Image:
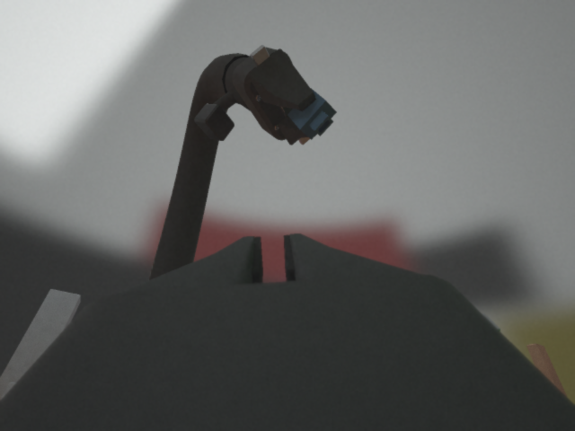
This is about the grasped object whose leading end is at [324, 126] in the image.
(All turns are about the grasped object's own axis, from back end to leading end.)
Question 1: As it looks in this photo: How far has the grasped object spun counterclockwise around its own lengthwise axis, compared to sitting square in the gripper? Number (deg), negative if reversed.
17
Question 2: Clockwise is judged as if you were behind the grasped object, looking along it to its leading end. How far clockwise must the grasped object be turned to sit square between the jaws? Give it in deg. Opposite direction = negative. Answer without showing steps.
-17
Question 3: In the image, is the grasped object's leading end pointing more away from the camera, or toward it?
Toward
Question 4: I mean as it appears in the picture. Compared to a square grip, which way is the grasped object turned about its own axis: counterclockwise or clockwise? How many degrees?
Counterclockwise, 17 degrees
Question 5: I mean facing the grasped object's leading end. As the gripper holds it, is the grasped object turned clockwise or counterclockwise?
Counterclockwise
